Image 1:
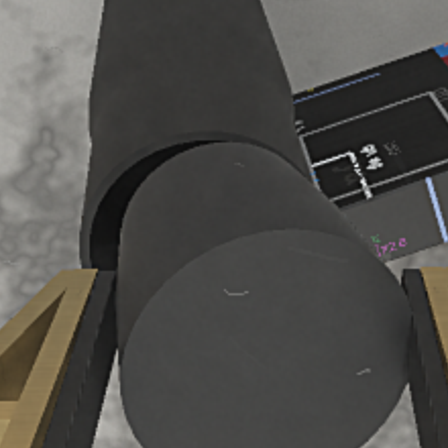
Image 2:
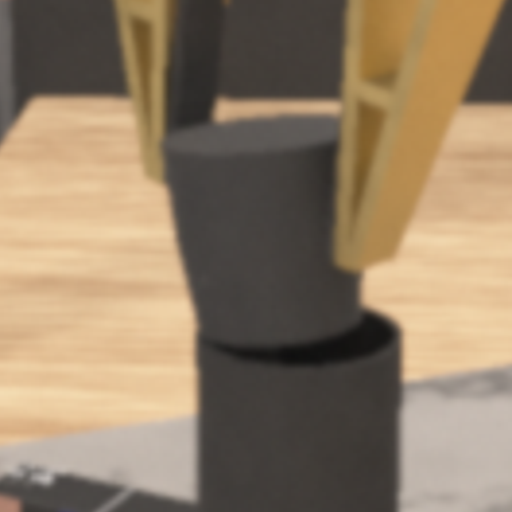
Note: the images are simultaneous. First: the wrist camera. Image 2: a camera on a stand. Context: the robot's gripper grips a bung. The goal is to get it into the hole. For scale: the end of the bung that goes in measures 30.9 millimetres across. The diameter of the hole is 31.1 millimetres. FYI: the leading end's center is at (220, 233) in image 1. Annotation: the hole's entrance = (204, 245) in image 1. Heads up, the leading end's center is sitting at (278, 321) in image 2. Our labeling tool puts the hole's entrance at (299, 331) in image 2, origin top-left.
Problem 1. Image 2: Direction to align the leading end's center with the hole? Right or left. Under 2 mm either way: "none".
Right
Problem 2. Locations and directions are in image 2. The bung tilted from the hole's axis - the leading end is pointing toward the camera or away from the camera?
Toward
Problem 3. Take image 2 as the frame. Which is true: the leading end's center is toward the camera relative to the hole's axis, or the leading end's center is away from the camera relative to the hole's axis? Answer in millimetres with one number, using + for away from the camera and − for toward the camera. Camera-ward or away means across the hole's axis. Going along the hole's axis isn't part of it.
-0.5
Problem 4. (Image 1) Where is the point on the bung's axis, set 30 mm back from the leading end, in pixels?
(271, 361)
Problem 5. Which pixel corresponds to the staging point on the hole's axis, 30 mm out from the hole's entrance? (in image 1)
(217, 377)
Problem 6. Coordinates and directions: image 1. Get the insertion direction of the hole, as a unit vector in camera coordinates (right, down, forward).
[-0.14, -0.32, 0.94]
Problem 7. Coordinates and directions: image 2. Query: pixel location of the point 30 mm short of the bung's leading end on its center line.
(262, 138)
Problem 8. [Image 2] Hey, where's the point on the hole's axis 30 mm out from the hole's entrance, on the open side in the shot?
(300, 151)
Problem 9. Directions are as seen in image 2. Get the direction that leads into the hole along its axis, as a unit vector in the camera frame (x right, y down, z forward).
[0.01, 0.97, 0.26]
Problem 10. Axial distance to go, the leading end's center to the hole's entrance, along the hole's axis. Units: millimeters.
1.8 mm
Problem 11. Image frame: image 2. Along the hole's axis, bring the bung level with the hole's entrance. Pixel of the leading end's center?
(278, 332)
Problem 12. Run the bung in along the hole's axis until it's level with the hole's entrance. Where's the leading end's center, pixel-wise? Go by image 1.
(219, 227)
